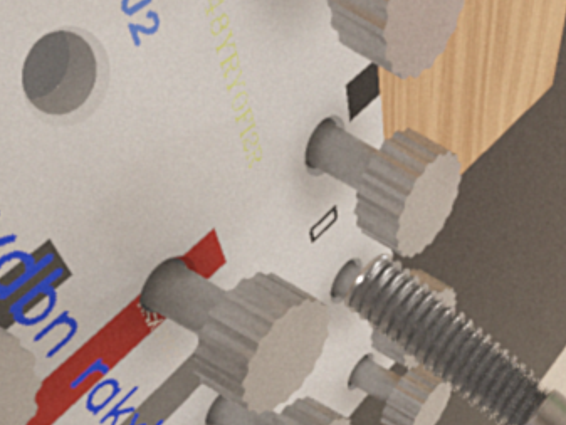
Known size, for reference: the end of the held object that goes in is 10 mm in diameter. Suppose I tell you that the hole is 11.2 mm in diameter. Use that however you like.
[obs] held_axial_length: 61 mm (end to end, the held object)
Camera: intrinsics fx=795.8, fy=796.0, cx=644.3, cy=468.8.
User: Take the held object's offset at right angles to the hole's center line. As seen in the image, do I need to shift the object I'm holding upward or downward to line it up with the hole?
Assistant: upward
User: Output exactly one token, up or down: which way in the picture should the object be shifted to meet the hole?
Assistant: up
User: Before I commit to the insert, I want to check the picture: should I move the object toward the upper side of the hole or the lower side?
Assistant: Move it toward the upper side in the picture.
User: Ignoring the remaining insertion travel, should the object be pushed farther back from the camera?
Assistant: No.
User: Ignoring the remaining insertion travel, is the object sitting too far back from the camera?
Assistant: Yes.
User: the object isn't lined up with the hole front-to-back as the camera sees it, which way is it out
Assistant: back, away from the camera
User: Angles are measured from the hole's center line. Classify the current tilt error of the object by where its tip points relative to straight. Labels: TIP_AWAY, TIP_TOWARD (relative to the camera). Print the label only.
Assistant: TIP_TOWARD
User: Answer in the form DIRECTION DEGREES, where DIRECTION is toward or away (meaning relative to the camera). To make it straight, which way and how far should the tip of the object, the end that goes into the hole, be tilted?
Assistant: away 7
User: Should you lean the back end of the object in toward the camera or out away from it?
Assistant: toward
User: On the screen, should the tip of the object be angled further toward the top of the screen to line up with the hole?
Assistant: No
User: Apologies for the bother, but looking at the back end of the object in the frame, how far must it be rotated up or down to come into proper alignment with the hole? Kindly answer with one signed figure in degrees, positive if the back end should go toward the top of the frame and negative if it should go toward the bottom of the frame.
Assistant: +9°
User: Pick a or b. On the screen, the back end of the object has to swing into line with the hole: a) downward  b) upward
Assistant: b
